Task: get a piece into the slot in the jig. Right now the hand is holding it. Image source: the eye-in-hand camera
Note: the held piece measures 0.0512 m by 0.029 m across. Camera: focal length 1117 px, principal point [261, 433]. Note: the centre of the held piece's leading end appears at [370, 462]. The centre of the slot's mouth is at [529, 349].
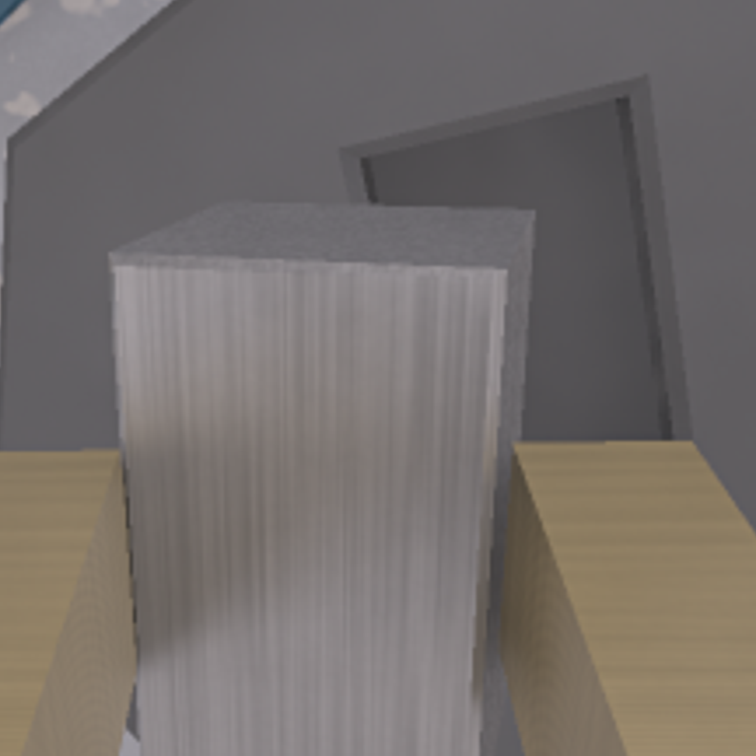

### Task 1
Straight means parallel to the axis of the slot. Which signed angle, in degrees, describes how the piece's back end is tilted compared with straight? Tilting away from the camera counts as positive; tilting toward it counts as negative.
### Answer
-4.4°
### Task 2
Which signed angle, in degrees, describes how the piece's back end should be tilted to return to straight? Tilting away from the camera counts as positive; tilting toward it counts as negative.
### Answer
+4.4°
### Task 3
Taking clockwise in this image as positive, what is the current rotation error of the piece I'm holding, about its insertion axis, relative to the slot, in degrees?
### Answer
+12.7°
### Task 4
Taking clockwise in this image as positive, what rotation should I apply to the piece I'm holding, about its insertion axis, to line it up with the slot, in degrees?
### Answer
-12.7°
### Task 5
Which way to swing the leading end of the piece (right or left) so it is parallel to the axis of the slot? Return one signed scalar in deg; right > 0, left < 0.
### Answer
-8.1
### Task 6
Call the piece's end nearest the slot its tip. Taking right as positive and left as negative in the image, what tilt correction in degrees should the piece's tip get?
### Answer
-8.1°
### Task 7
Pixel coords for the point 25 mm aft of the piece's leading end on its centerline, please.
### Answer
[307, 572]
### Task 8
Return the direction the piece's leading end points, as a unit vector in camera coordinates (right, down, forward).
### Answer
[0.29, -0.33, 0.90]
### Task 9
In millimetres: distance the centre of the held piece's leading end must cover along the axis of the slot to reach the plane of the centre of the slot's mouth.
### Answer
29 mm
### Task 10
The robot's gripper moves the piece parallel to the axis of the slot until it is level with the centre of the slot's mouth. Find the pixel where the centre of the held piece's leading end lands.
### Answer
[384, 364]
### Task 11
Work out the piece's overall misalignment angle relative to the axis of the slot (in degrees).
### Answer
9.2 degrees
